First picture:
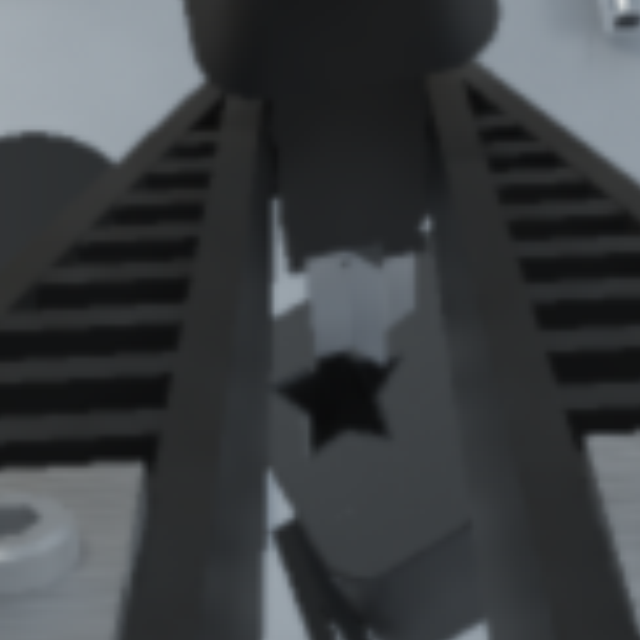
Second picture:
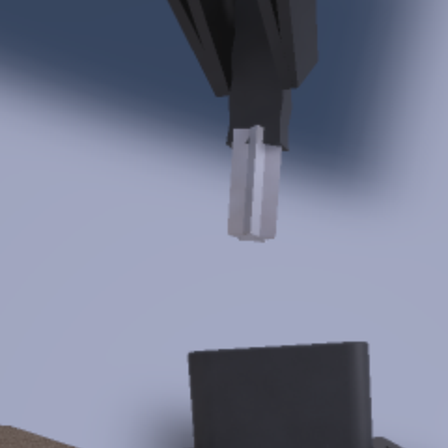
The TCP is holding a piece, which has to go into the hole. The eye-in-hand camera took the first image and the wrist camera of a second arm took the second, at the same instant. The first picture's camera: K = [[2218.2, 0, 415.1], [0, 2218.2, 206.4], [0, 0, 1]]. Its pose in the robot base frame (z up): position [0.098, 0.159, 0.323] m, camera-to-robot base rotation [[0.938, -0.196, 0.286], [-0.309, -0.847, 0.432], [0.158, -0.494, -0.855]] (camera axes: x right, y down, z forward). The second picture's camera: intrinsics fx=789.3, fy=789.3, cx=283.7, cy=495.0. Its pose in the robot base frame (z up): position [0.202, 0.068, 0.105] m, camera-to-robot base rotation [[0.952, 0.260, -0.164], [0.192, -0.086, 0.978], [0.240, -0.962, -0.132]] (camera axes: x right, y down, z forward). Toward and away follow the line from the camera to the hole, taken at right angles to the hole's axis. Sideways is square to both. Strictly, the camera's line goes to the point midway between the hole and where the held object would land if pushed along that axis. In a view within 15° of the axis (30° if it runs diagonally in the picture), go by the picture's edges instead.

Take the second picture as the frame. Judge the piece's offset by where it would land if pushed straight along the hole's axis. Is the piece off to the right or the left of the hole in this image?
The right

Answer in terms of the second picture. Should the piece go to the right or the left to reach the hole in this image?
The left

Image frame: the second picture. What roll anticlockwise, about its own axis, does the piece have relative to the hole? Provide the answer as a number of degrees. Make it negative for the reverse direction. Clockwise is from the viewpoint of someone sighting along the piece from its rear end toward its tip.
-19

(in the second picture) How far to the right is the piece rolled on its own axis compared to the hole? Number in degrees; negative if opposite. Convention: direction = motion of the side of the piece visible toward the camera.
-19

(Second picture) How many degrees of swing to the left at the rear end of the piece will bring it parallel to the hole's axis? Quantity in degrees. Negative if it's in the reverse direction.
8

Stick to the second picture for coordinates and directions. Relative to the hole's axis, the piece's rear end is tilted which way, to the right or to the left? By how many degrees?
Right, 8°

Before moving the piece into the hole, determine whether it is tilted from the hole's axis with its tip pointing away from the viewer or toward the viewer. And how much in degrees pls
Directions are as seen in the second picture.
Toward, 1°

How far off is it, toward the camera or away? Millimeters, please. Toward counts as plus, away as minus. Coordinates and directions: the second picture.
+2.6 mm

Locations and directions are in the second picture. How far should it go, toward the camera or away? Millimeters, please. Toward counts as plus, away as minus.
-2.6 mm
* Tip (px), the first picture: (357, 319)
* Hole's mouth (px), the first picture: (338, 393)
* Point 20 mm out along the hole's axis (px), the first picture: (311, 336)
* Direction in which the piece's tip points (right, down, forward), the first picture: [0.00, 0.44, 0.90]
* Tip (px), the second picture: (251, 238)
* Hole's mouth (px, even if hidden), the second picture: (239, 351)
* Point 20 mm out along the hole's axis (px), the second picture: (233, 262)
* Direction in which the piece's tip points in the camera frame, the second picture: [-0.07, 0.99, 0.12]
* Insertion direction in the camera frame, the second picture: [0.06, 0.99, 0.15]
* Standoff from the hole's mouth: 24.5 mm
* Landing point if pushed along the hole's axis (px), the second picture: (258, 350)
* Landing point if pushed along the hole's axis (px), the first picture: (385, 390)

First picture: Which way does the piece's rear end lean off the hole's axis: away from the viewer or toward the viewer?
Away

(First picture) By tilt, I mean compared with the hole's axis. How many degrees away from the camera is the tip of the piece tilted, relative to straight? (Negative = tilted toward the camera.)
-2°
